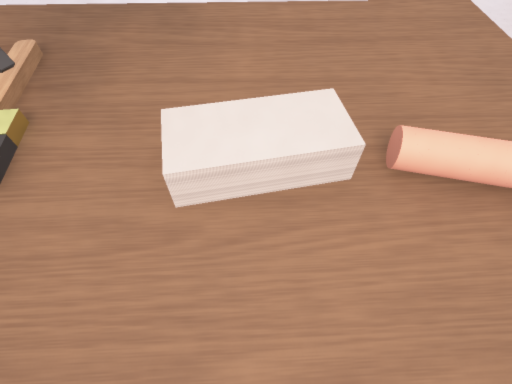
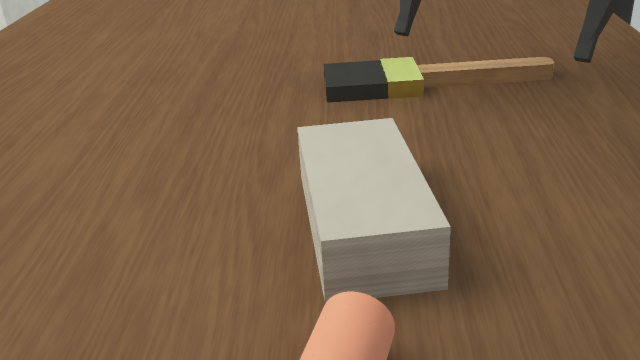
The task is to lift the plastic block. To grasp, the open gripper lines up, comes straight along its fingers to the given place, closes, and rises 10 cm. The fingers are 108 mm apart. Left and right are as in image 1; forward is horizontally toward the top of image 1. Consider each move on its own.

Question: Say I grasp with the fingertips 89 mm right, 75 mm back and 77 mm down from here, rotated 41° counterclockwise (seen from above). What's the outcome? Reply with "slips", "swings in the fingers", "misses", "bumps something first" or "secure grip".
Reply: bumps something first

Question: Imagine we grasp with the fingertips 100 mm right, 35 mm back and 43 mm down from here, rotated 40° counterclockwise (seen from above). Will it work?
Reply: No.

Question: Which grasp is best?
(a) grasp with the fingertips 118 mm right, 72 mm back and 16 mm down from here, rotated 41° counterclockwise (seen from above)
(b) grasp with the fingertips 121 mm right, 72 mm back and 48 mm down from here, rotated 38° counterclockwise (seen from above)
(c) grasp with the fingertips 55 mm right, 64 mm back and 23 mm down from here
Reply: (b)

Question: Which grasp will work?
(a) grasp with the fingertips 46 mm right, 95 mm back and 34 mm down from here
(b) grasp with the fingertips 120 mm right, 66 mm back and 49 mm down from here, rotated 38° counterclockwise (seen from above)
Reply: (b)

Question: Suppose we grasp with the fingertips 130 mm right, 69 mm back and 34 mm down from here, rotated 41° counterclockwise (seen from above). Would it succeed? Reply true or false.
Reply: true

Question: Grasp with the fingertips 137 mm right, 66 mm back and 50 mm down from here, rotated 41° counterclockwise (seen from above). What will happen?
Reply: It's held firmly, and lifts cleanly.

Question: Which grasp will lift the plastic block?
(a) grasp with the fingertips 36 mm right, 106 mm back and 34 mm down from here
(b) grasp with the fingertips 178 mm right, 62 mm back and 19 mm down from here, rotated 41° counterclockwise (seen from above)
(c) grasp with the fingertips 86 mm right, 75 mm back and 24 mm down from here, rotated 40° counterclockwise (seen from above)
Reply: (c)

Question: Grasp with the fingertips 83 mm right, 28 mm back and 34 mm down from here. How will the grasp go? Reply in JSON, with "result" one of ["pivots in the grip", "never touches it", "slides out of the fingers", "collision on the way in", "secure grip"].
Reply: {"result": "slides out of the fingers"}

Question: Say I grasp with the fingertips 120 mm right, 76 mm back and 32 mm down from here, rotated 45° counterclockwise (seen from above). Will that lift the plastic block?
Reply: Yes.

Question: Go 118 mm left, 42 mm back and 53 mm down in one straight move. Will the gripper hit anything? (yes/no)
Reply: yes
